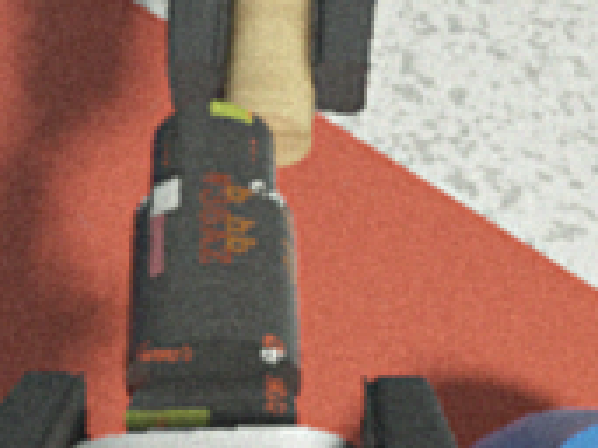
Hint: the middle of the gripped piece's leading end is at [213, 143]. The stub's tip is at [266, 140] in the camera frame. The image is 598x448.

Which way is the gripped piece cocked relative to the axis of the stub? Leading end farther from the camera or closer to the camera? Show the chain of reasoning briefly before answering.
If it were straight, the gripped piece would be seen about 53° from end-on
It's seen about 48° from end-on
Its tail end leans 53 - 48 = 5° closer to the camera, so its leading end points farther from the camera
Answer: Farther

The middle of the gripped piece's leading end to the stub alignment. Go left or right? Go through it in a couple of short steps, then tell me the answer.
Leading end at [213, 143], stub at [266, 140]
Gap along the axis ≈ 6.1 mm
Pushed straight on, it lands at [215, 112]
Its miss has a component of 52.2 px left
Scale that way ≈ 6.45 px/mm
Offset = 52.2 / 6.45 = 8.1 mm
Answer: Right

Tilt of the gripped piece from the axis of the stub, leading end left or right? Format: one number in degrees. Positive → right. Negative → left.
-3

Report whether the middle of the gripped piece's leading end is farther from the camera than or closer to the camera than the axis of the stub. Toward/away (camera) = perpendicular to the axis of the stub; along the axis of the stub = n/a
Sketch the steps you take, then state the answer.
Leading end at [213, 143], stub at [266, 140]
Gap along the axis ≈ 6.1 mm
Pushed straight on, it lands at [215, 112]
Its miss has a component of 25.4 px closer to the camera
Scale that way ≈ 3.97 px/mm
Offset = 25.4 / 3.97 = 6.4 mm
Answer: Closer
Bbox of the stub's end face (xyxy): [220, 112, 311, 167]
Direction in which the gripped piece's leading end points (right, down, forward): [-0.06, -0.80, 0.59]
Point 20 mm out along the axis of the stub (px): [261, 248]
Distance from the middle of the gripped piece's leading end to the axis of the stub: 10.3 mm
